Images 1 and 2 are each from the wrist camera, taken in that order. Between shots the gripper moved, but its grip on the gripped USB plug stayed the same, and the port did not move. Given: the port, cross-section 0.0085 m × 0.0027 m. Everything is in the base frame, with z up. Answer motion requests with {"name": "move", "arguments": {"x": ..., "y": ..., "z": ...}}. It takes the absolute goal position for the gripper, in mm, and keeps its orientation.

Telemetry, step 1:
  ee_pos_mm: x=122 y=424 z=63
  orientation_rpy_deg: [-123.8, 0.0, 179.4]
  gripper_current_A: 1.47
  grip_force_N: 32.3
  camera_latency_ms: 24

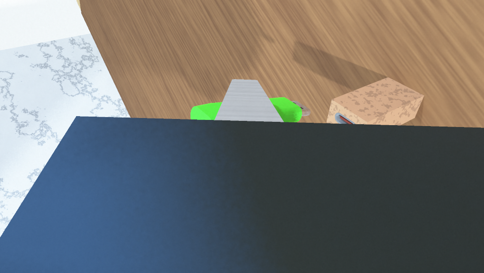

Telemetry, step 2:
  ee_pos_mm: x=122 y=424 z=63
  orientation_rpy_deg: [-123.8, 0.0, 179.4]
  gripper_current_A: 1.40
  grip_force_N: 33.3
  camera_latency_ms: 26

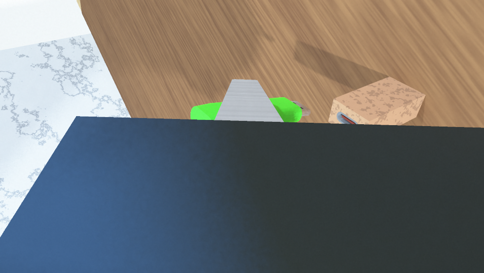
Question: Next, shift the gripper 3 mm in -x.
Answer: {"name": "move", "arguments": {"x": 119, "y": 424, "z": 63}}
